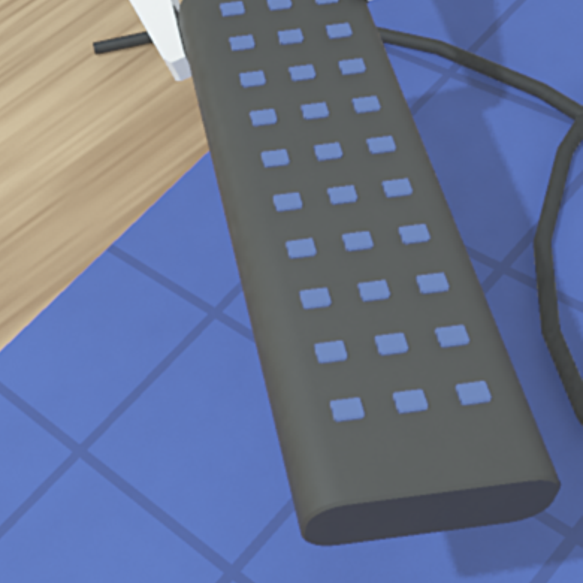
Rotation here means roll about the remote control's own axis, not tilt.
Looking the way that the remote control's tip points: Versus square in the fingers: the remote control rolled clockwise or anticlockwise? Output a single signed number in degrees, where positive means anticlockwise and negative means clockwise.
21.4
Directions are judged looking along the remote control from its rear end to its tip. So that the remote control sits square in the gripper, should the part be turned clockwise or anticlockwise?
clockwise
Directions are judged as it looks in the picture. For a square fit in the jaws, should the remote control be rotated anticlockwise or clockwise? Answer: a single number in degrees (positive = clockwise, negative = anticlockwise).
-21.4
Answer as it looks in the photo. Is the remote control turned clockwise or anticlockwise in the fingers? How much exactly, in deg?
21.4 degrees clockwise
